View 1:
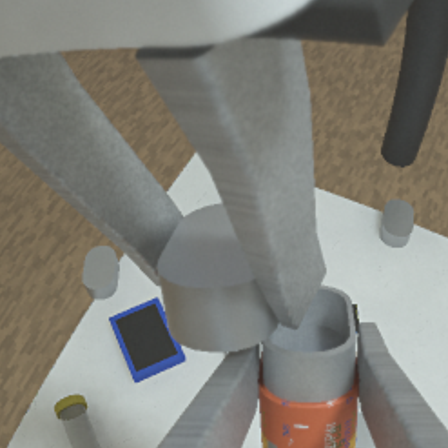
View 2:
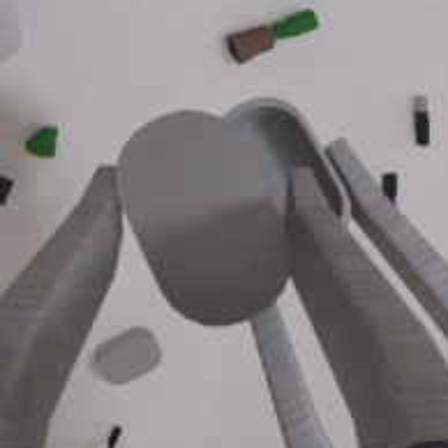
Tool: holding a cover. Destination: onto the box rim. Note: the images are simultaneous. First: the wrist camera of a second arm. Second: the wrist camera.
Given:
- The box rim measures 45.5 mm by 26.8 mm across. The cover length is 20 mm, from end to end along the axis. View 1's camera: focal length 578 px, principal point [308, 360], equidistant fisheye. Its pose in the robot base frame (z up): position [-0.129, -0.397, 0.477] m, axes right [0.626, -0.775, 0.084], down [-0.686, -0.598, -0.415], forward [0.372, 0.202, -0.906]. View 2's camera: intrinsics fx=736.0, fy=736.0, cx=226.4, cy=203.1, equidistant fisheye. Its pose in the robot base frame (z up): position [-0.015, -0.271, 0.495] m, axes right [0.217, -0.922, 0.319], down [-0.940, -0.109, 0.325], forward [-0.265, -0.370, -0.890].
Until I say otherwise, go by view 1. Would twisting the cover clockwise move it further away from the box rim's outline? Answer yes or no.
Yes
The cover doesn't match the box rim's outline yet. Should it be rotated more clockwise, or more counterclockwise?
It should be rotated more counterclockwise.
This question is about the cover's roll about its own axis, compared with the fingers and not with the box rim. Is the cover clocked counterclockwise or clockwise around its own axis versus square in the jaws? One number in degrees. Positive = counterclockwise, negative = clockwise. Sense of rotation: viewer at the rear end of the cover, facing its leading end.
25
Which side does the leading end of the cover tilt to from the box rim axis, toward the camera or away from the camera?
Away
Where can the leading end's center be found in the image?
[230, 299]
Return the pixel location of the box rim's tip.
[308, 316]
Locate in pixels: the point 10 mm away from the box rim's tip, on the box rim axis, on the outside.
[308, 286]
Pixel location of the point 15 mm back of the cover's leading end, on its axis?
[225, 254]
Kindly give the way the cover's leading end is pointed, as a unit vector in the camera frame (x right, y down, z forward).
[0.01, 0.77, 0.64]
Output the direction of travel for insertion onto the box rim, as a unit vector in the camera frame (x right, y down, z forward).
[0.00, 0.85, 0.53]
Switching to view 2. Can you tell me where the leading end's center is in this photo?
[203, 218]
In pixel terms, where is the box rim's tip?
[281, 177]
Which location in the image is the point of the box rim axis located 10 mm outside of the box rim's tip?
[283, 171]
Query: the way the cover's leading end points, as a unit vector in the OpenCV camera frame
[-0.03, 0.01, 1.00]
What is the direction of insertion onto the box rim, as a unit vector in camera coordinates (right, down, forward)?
[0.02, 0.13, 0.99]
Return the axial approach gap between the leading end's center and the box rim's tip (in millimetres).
6.0 mm
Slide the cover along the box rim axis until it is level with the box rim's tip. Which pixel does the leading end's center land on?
[204, 220]
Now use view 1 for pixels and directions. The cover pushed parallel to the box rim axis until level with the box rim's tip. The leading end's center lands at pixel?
[231, 317]
